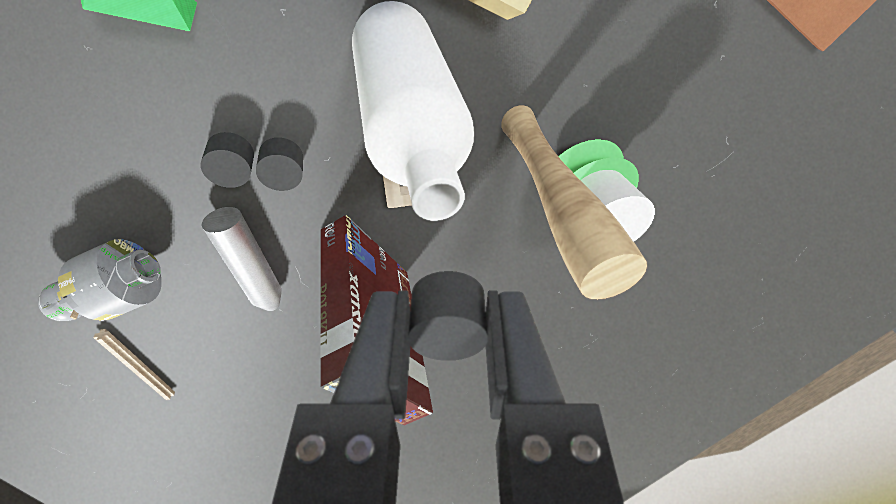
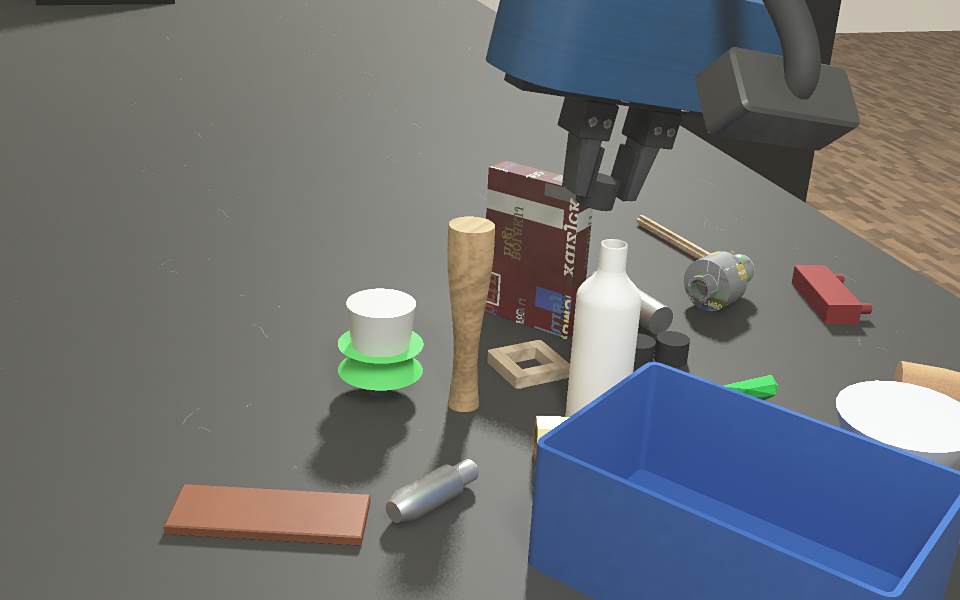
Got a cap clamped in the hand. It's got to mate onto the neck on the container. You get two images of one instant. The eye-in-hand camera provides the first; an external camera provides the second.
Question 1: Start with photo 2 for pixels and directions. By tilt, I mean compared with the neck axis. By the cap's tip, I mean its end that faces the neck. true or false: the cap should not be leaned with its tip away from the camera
false

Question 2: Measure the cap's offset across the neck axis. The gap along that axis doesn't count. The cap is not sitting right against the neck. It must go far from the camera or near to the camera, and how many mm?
Near to the camera, by 17.0 mm.

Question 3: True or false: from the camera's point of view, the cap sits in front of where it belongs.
False

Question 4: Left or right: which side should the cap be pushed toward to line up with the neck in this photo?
right

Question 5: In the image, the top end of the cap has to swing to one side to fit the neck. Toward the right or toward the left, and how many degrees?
Toward the left, 10°

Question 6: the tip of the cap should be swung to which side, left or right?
right
